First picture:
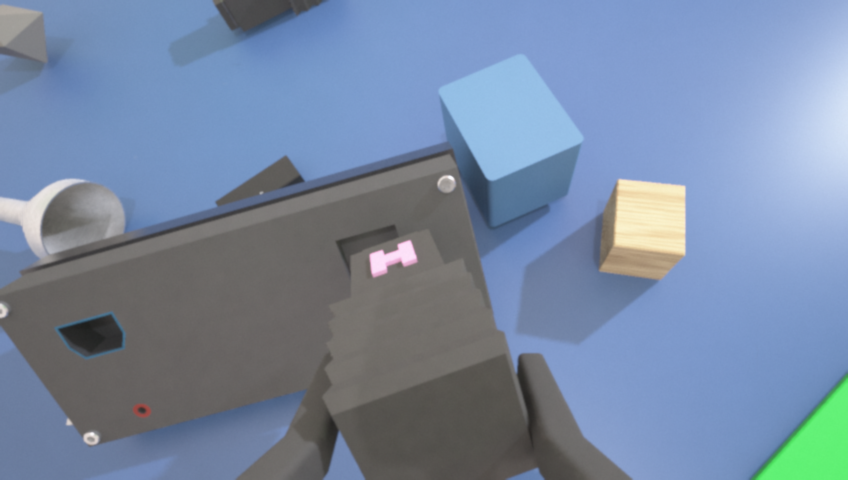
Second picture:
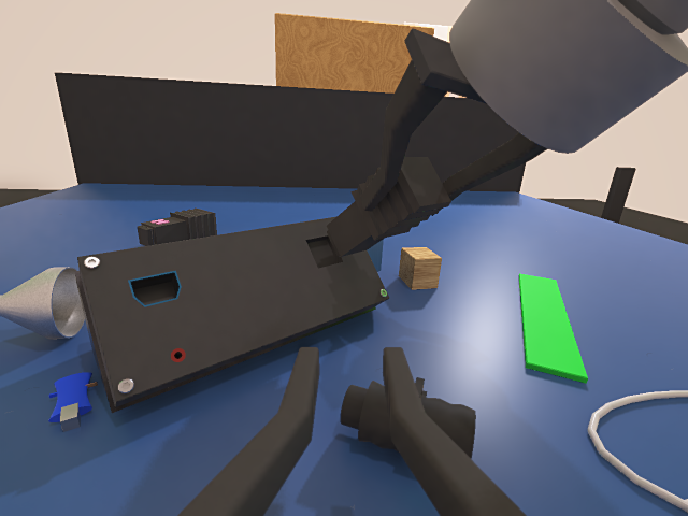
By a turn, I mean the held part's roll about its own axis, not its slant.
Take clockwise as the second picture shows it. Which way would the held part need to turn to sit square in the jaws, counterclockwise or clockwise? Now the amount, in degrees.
17 degrees clockwise
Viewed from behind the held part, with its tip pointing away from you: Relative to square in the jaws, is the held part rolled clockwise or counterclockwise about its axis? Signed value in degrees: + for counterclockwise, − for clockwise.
17
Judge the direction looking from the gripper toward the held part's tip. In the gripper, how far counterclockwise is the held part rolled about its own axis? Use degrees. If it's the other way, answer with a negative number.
17
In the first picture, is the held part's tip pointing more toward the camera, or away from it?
away
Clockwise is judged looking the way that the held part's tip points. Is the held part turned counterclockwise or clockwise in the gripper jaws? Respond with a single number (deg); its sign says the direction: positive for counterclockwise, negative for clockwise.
17
